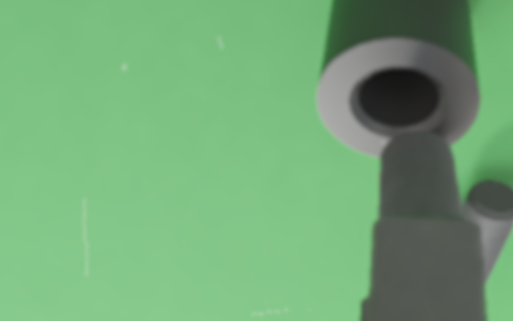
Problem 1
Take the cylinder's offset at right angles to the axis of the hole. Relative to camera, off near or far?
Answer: Far
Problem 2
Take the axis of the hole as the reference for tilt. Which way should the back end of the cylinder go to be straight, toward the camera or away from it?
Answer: Away from the camera, by 14°.
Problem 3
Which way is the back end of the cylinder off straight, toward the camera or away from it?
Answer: Toward the camera, by 14°.
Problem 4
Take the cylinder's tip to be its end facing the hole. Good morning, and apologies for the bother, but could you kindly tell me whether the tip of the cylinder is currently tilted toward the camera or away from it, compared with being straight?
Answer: Away
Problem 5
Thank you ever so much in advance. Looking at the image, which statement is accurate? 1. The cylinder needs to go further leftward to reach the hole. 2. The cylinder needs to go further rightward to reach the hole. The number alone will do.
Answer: 1
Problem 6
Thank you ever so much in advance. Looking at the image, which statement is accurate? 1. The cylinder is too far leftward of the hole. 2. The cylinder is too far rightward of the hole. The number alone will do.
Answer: 2
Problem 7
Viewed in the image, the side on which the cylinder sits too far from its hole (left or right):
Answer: Right
